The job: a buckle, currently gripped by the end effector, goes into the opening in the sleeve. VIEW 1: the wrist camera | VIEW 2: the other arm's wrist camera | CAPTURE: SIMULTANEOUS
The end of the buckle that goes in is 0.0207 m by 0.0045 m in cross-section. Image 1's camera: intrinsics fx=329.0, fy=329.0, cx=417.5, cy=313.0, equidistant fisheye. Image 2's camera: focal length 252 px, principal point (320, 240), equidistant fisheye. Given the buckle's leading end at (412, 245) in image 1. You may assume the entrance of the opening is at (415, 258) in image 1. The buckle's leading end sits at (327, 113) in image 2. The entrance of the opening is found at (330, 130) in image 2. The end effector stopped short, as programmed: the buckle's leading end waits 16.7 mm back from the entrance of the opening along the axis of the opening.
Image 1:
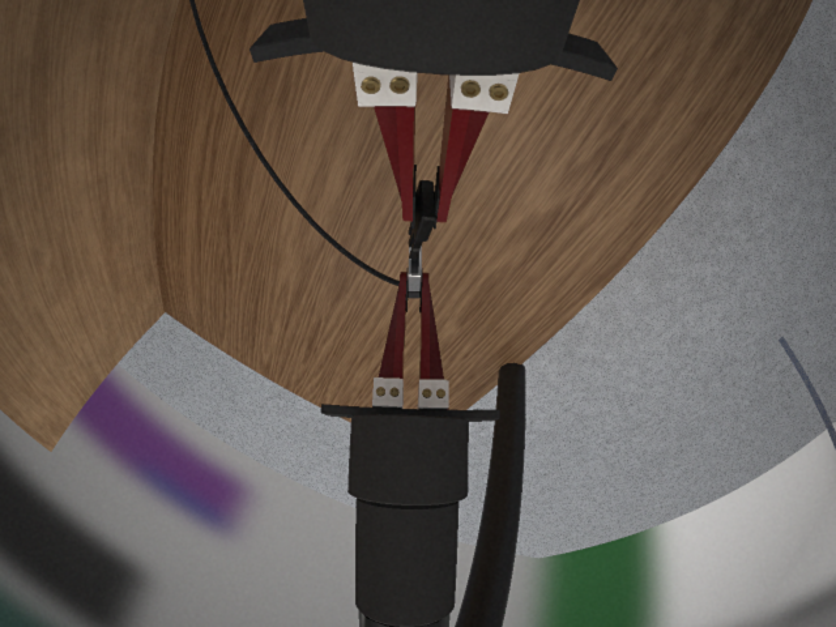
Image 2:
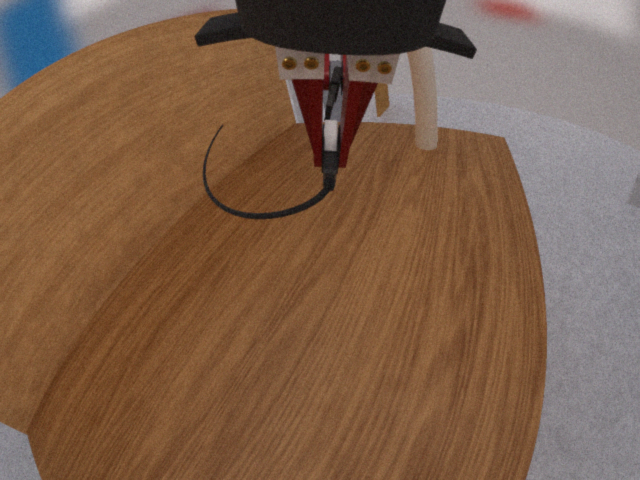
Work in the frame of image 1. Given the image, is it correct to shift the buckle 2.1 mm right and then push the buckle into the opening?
No. Tilt the buckle's back end 9 deg left, pivoting on its tip. Turn it 4 deg clockwise, as seen from its back end. Then make that move, and slide it straight in.

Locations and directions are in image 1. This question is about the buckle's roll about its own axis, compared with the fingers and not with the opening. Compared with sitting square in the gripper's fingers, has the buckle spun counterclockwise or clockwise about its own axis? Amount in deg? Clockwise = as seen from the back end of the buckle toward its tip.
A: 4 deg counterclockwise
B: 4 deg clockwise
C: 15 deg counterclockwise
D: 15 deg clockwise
A
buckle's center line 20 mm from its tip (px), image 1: (418, 227)
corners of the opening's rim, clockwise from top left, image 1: (411, 244), (419, 244), (418, 273), (410, 273)
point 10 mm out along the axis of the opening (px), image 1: (415, 251)
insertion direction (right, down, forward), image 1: [-0.02, 0.31, 0.95]
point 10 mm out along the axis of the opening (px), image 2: (330, 120)
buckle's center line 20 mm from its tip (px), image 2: (332, 96)
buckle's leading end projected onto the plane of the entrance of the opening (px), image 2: (327, 130)
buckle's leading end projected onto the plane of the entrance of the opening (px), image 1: (411, 258)

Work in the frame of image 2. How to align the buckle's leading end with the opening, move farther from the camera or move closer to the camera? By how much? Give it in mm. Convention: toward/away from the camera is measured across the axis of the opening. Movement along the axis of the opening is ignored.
0.1 mm closer

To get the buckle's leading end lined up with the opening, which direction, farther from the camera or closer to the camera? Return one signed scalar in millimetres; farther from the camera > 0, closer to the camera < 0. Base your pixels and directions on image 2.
-0.1
